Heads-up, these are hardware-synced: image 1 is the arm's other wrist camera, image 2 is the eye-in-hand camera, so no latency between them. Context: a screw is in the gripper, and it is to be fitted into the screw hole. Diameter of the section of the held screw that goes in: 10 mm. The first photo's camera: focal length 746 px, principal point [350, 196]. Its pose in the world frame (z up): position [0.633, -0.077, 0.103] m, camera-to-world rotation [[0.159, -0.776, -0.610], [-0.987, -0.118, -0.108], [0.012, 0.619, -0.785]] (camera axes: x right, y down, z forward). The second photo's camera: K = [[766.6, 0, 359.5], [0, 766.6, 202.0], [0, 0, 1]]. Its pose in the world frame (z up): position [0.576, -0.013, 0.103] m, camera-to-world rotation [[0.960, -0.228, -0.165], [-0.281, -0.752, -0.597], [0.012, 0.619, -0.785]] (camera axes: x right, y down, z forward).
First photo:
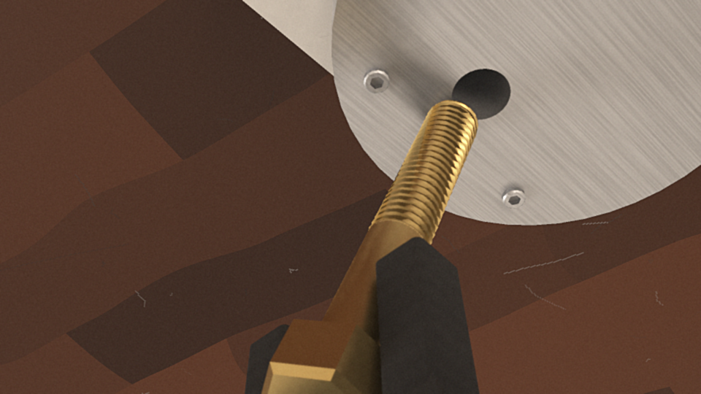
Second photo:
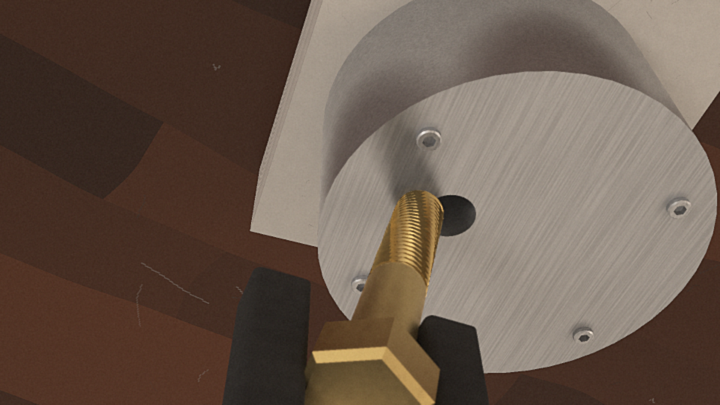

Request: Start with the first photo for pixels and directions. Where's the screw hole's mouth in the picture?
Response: [481, 94]
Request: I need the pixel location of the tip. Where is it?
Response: [453, 121]
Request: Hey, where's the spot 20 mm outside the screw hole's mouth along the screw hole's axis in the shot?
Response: [499, 156]
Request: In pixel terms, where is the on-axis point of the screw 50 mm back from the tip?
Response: [364, 312]
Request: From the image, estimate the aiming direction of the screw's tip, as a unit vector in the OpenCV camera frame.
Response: [0.35, -0.61, 0.71]
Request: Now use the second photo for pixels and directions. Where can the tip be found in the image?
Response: [419, 212]
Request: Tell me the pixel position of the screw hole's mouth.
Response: [449, 216]
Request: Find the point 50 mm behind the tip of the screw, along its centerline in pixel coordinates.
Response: [381, 337]
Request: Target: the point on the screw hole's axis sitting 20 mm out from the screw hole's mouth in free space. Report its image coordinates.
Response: [460, 285]
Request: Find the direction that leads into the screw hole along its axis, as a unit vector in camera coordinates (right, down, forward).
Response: [-0.01, -0.62, 0.79]
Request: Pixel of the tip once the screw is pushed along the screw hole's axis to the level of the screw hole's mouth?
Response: [418, 206]
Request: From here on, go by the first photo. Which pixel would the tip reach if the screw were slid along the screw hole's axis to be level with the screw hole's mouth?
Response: [452, 116]
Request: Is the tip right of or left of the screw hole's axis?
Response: Left
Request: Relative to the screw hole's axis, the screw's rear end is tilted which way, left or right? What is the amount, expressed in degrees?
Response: Left, 21°
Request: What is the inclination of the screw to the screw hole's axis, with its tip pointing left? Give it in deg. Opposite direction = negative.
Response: -21
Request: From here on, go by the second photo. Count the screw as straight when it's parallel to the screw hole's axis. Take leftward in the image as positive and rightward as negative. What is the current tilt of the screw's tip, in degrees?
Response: -8°
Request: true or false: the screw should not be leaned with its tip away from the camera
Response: true
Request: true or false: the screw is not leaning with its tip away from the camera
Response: false
